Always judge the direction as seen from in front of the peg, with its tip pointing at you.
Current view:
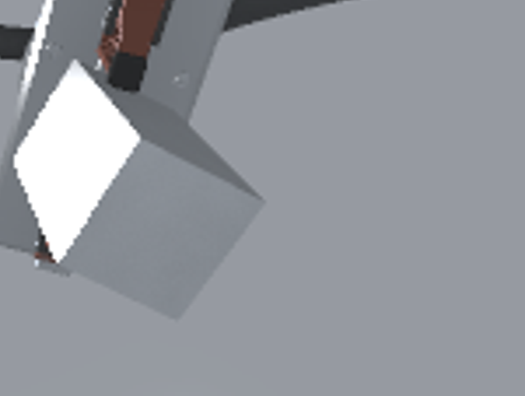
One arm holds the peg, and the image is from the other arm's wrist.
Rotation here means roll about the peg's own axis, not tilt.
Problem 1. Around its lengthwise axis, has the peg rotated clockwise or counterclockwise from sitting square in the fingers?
Clockwise

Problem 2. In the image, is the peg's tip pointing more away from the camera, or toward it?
Toward
